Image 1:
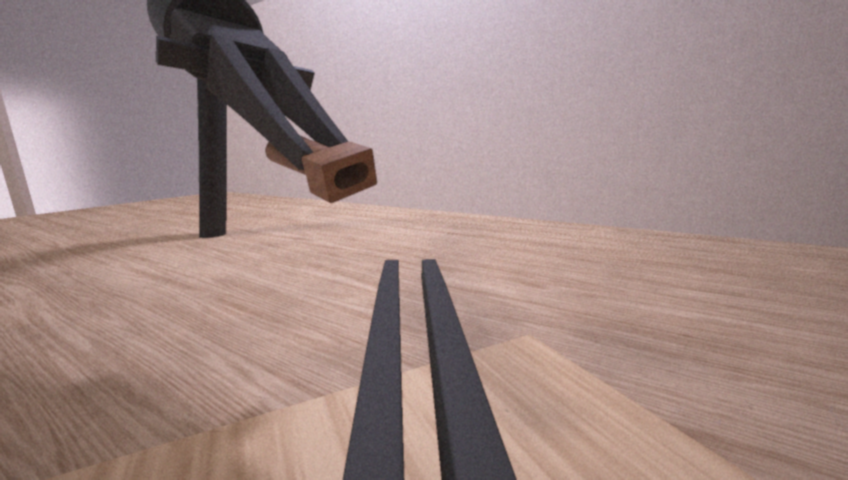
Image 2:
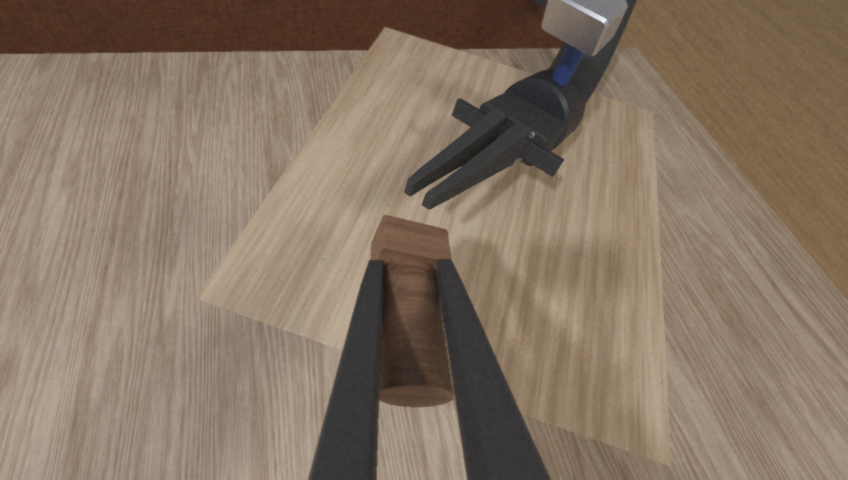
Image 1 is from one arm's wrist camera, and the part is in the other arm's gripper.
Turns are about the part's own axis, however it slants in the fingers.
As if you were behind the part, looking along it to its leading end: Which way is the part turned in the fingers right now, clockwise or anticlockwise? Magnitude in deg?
19 degrees clockwise
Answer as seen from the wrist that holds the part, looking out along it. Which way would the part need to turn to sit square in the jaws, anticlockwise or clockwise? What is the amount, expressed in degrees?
19 degrees anticlockwise
